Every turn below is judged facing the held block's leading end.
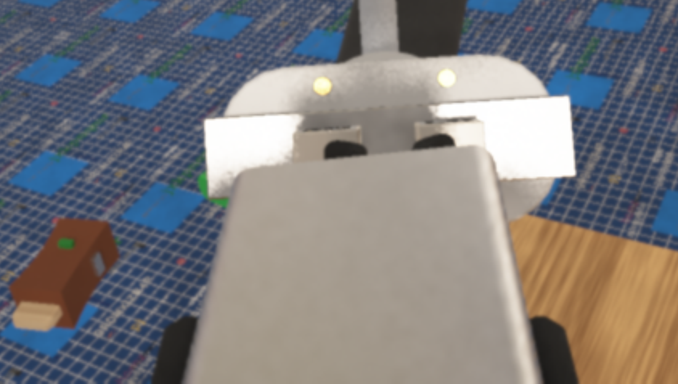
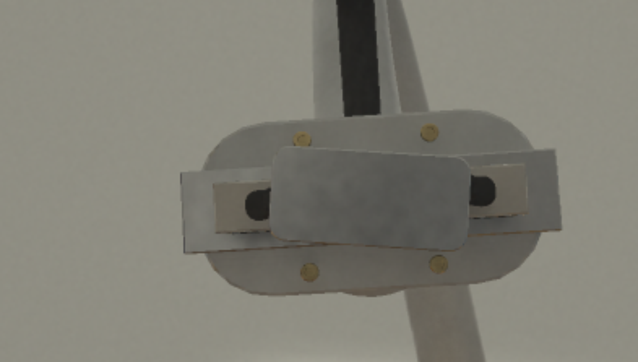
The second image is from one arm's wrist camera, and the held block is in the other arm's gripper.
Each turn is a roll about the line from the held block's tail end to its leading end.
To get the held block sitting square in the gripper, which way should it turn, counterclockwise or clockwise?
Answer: counterclockwise
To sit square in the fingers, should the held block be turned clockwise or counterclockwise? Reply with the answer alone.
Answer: counterclockwise
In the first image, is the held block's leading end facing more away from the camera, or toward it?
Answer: away
